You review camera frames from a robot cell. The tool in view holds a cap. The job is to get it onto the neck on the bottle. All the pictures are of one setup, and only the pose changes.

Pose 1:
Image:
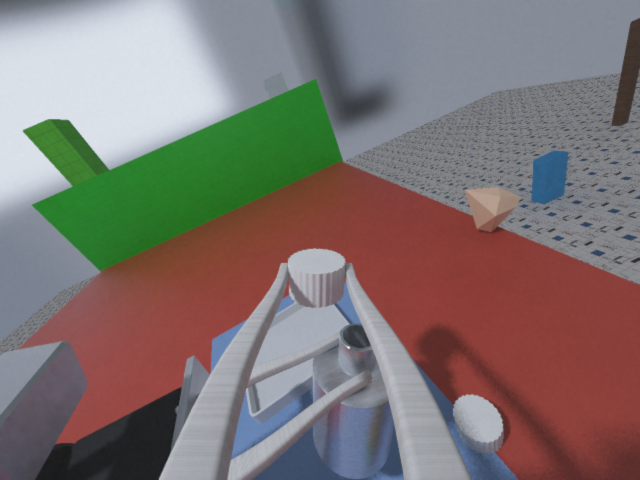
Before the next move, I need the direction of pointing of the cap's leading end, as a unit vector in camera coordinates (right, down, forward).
[-0.01, 0.93, 0.37]
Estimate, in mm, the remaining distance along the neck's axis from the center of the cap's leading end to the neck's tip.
30 mm

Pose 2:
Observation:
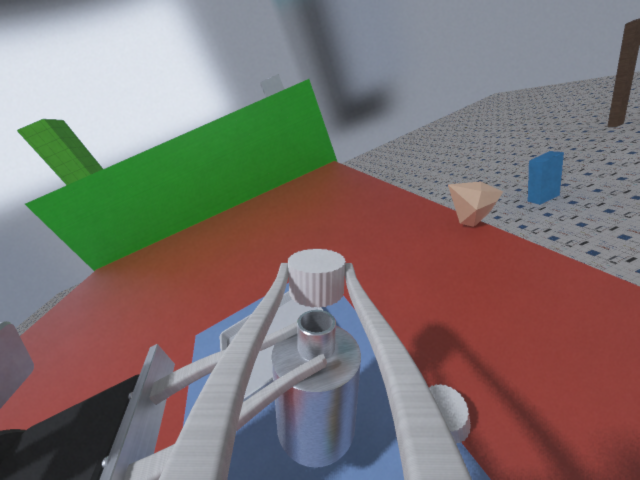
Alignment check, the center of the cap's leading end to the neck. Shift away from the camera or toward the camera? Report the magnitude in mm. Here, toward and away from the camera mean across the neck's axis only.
0 mm
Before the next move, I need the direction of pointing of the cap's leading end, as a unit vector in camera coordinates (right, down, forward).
[-0.01, 0.94, 0.35]
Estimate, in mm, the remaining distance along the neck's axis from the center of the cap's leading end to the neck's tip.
21 mm
